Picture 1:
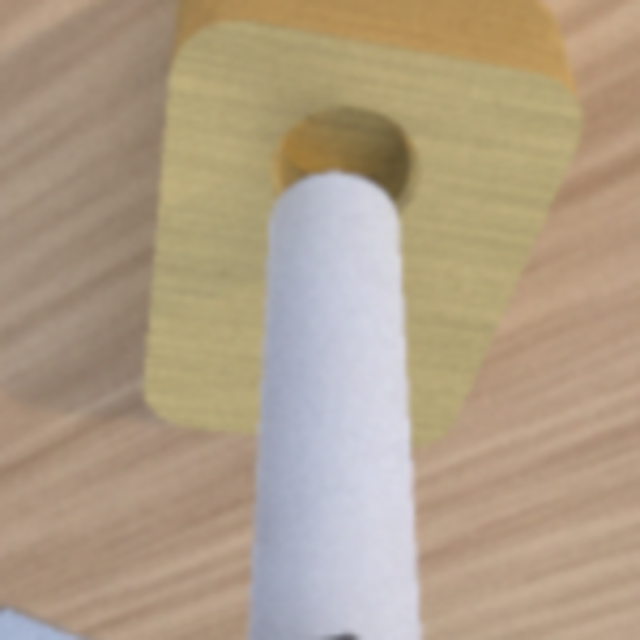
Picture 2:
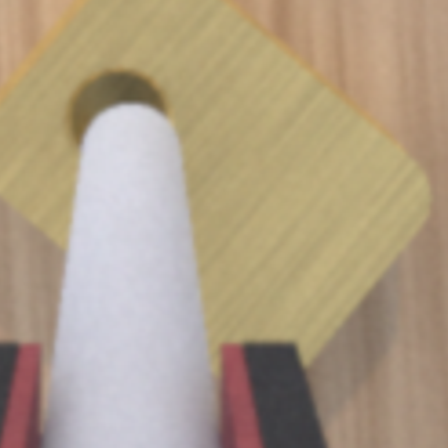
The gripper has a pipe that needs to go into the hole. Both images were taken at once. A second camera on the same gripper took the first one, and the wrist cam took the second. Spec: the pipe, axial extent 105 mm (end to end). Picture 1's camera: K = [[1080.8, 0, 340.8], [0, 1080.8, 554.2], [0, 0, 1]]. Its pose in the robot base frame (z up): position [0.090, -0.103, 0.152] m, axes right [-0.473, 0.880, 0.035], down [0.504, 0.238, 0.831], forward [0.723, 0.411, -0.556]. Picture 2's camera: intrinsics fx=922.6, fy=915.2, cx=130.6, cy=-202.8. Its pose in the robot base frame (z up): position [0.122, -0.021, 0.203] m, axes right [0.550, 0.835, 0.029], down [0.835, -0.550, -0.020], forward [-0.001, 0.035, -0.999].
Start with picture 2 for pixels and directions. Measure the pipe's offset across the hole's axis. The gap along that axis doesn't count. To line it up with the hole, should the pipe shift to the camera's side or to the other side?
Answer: the camera's side
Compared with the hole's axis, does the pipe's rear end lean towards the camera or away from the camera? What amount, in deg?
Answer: Away, 1°
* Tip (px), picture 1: (333, 228)
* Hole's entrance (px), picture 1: (344, 175)
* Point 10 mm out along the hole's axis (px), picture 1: (347, 221)
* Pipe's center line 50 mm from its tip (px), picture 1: (333, 508)
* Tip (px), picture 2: (131, 152)
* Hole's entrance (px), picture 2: (119, 122)
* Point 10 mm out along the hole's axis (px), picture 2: (120, 140)
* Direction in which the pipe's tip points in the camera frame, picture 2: [0.00, 0.00, 1.00]
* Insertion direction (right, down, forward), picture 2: [-0.03, 0.02, 1.00]
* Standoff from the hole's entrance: 7.5 mm
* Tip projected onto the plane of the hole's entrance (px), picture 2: (130, 138)
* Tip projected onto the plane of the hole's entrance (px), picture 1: (332, 194)
